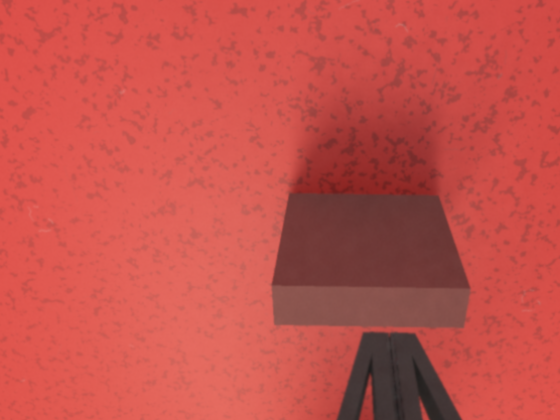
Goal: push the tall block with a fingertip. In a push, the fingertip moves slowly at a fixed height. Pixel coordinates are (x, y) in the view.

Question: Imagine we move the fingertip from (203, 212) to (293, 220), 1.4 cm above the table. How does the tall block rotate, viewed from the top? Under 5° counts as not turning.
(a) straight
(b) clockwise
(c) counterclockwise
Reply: a
